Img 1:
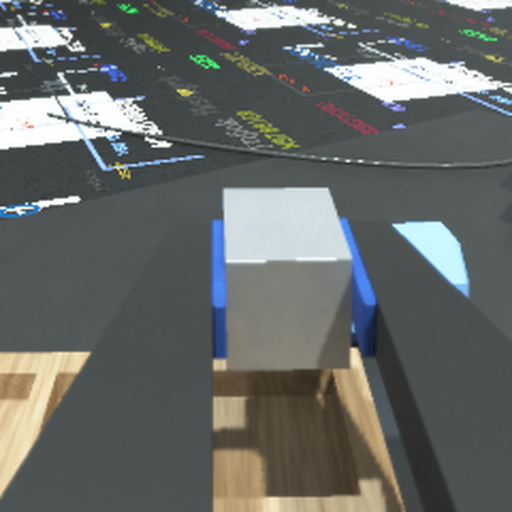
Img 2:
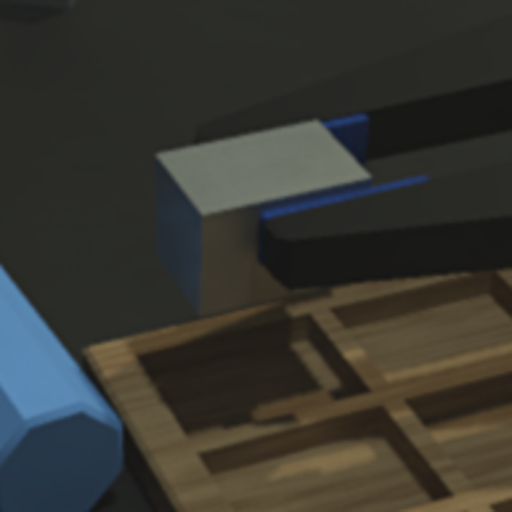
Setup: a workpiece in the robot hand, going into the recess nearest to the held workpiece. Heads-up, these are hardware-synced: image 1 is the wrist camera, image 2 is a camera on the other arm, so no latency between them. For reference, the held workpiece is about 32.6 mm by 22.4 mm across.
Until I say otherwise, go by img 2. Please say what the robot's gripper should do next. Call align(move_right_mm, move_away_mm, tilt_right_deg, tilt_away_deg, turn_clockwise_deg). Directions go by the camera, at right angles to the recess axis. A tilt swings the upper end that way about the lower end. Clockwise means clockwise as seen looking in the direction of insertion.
align(-0.1, -1.6, 0, 0, 0)

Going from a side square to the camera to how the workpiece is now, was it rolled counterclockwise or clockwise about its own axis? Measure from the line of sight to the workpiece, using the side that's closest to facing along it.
counterclockwise
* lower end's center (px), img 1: (281, 321)
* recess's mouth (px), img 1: (274, 426)
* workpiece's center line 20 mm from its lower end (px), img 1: (281, 226)
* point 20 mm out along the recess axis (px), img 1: (274, 336)
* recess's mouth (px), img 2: (251, 373)
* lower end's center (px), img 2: (257, 267)
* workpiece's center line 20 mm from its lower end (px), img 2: (261, 171)
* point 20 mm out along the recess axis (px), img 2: (255, 288)
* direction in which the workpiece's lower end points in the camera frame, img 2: [0.02, 0.69, 0.72]
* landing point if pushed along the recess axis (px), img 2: (252, 368)
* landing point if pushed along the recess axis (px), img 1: (281, 428)
